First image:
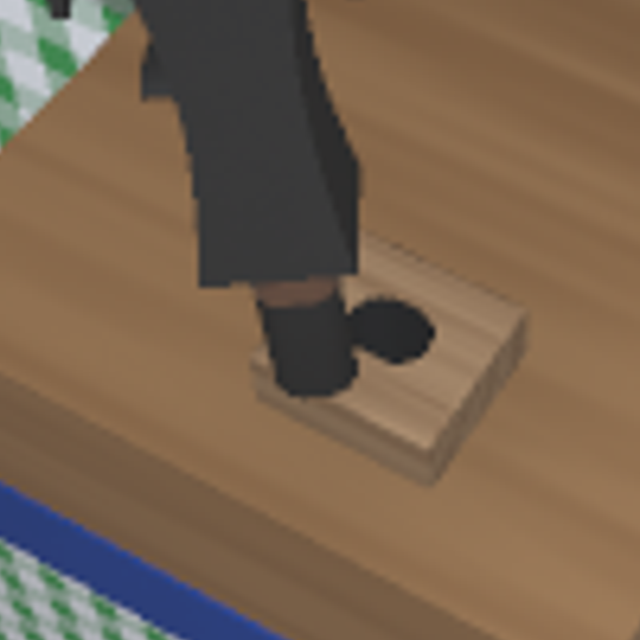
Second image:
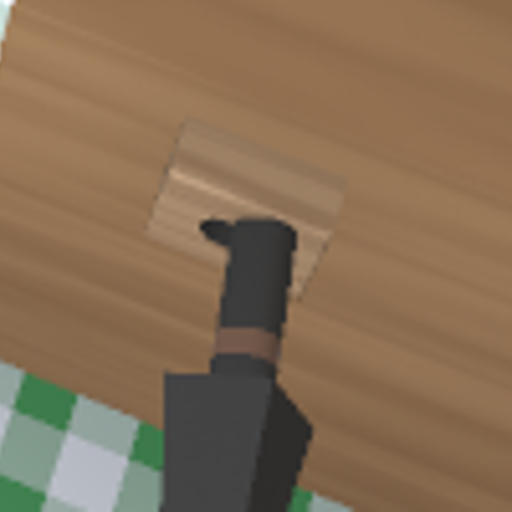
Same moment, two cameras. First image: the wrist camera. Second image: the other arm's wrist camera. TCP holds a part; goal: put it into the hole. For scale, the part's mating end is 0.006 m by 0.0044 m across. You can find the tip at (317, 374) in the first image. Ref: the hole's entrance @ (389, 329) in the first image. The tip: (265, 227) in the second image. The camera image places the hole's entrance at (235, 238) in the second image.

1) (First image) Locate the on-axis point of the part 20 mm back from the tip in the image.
(273, 185)
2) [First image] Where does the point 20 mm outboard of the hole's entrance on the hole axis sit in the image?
(376, 163)
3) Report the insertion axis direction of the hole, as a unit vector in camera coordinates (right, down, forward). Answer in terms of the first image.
[-0.06, 0.66, 0.75]
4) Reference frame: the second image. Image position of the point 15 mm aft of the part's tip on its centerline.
(240, 389)
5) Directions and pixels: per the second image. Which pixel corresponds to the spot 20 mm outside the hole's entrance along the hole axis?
(176, 438)
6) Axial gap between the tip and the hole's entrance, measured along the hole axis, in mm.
1 mm
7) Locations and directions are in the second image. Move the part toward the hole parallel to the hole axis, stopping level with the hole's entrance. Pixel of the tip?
(268, 215)
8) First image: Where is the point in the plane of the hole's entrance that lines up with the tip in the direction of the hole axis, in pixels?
(318, 383)
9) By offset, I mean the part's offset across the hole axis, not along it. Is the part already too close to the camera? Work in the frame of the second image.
Yes
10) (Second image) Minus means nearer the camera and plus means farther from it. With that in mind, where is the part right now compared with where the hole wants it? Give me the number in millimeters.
-6 mm
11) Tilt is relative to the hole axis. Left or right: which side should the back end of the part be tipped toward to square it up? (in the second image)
Left
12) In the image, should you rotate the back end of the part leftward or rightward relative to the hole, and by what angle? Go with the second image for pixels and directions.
Leftward, 7°
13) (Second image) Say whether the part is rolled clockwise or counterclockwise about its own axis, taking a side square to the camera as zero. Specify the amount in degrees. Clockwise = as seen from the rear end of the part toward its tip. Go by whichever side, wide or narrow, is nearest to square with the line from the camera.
Hard to tell from this view: probably between 11° counterclockwise and 47° counterclockwise. A closer look or another angle would help.
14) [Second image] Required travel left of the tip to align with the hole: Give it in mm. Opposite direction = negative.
+2
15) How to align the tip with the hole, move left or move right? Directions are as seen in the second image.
left
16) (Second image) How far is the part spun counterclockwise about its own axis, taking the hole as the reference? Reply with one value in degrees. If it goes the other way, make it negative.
+32
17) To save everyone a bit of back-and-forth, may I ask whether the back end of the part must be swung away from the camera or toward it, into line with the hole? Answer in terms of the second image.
Toward
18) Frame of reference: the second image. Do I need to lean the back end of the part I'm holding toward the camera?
Yes.
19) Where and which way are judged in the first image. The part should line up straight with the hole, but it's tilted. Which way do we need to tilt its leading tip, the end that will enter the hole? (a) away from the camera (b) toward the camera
a
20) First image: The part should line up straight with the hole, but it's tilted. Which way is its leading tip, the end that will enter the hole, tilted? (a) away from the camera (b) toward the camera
b
